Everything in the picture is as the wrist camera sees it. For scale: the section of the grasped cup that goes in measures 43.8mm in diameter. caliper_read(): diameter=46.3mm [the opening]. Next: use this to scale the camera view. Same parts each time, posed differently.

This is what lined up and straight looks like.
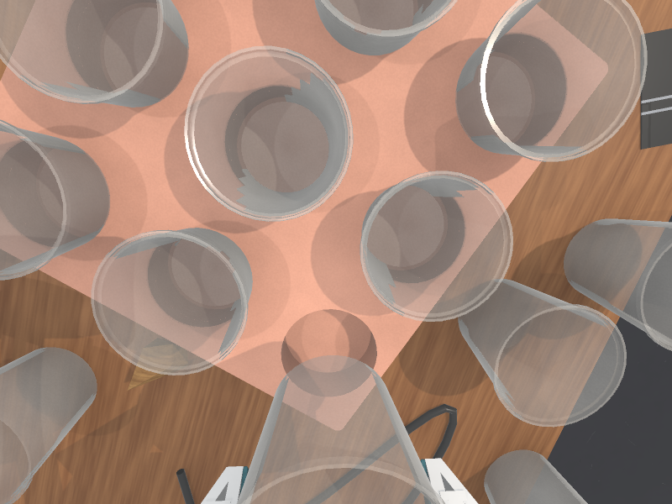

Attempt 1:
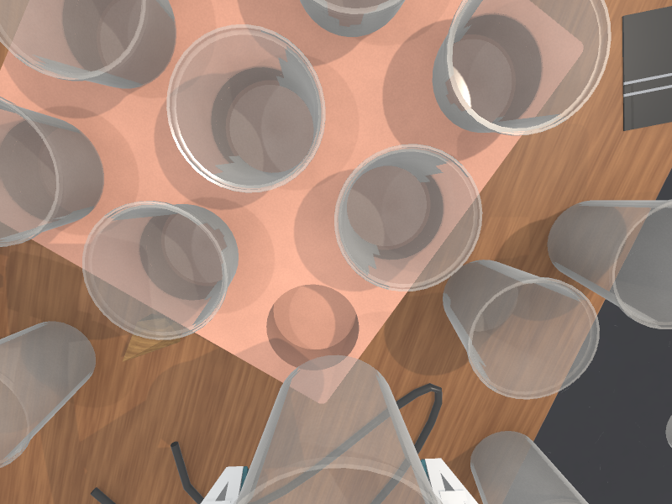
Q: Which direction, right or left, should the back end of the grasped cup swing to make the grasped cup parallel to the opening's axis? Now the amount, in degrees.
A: 0°

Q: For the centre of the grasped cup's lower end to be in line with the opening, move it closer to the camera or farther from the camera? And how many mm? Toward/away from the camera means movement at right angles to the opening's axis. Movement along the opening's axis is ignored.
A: Closer, 8.7 mm

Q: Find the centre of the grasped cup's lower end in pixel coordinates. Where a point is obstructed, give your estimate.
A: (335, 408)

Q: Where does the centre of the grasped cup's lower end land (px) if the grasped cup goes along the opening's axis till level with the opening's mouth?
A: (334, 345)

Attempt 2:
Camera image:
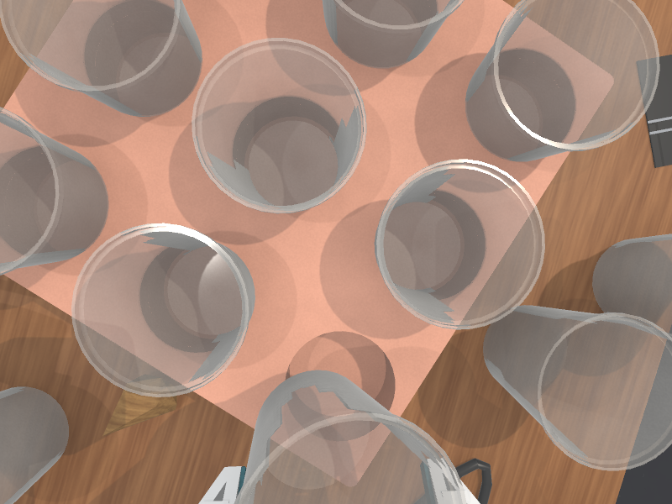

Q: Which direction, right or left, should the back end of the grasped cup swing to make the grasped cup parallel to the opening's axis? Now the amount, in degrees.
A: Left, 10°

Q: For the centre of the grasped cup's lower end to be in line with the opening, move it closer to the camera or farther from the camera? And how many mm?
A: Closer, 9.2 mm

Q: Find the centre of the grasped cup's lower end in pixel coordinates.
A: (315, 429)

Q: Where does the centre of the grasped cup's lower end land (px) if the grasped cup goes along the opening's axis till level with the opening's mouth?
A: (315, 409)

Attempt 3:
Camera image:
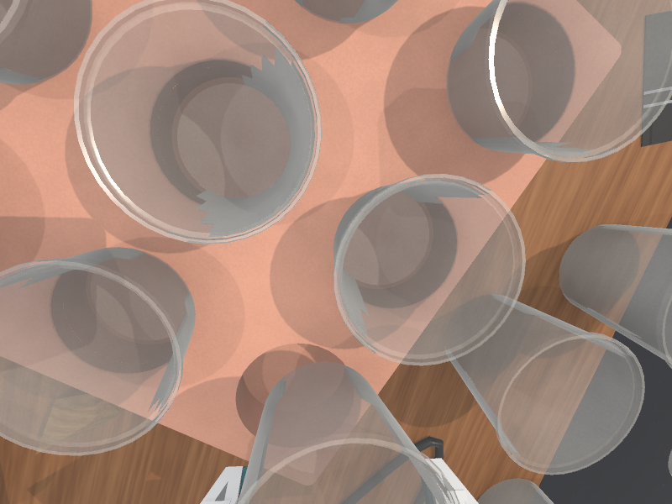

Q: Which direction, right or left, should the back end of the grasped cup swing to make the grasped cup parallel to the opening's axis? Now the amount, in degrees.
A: Left, 1°

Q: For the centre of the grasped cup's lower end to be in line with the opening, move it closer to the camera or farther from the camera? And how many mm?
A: Closer, 3.6 mm

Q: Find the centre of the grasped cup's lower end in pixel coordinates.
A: (321, 418)

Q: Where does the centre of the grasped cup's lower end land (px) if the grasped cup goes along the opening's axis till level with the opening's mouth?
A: (319, 402)

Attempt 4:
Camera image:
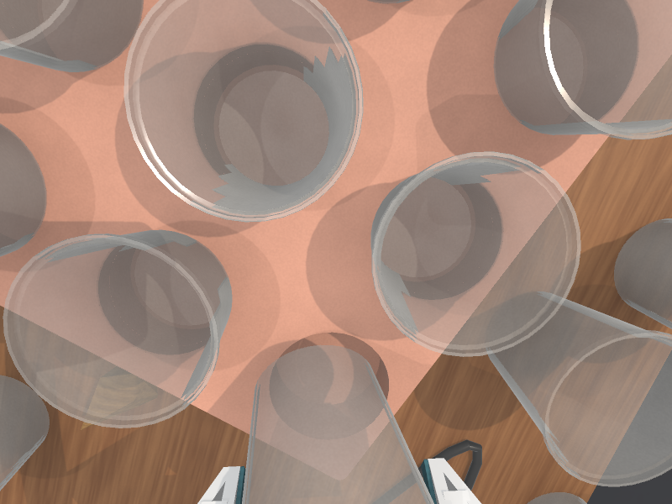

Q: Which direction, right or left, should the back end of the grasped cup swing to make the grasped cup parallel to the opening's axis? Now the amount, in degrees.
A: Left, 8°

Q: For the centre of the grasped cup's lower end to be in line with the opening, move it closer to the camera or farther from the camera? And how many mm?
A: Farther, 4.0 mm

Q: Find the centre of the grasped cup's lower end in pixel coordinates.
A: (315, 390)

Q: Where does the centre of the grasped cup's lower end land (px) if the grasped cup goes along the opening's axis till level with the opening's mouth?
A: (316, 378)

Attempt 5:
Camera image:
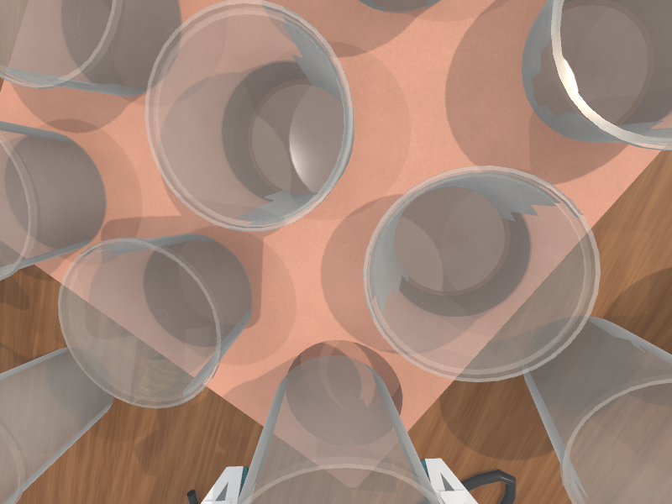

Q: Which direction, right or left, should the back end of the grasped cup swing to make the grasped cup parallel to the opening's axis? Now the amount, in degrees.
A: Left, 12°

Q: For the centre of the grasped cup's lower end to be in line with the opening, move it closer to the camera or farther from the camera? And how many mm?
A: Closer, 1.7 mm

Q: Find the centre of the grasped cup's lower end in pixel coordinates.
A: (331, 408)

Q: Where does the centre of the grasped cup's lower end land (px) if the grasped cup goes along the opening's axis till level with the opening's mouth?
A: (335, 396)
